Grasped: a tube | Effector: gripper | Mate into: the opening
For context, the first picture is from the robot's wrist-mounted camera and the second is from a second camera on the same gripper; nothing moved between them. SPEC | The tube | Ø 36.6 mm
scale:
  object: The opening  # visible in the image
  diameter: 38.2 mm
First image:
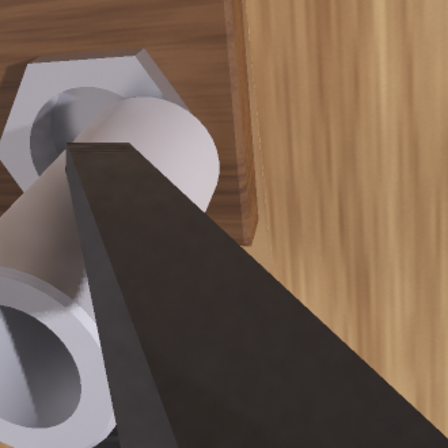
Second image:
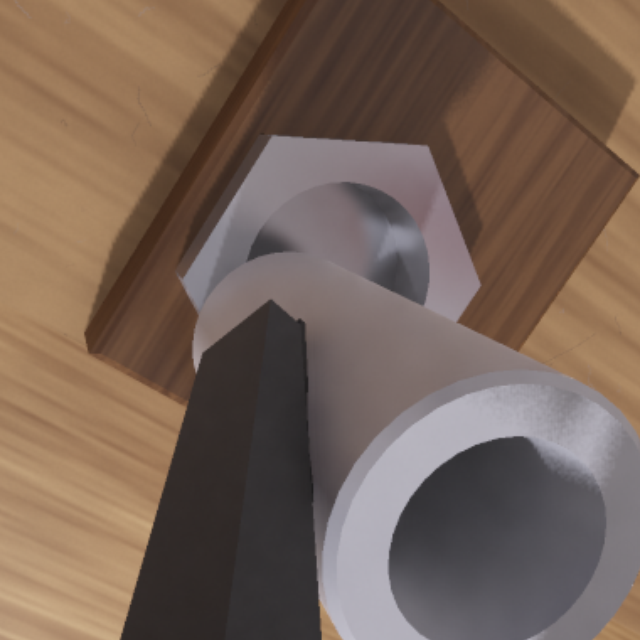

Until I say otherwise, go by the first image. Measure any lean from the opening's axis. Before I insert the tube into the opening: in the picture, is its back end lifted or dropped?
Dropped
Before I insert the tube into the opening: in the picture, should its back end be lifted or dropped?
Lifted
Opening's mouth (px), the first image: (92, 152)
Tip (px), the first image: (148, 161)
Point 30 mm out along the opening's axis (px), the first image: (52, 196)
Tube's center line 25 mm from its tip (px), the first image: (121, 202)
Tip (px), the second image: (285, 345)
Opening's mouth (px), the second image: (338, 282)
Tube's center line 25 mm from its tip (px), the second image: (323, 381)
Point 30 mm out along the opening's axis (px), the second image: (399, 317)
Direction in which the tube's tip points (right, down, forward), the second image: [-0.22, -0.28, 0.93]
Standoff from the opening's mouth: 0.7 mm
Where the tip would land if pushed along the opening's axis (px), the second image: (284, 344)
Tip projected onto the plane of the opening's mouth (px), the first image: (149, 160)
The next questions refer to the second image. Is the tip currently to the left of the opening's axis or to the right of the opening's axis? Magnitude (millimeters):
10.8 mm left
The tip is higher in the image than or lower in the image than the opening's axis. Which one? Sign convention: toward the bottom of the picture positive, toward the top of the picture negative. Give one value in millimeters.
11.8
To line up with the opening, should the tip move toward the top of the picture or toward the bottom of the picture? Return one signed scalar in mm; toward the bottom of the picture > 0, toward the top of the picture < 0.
-11.8
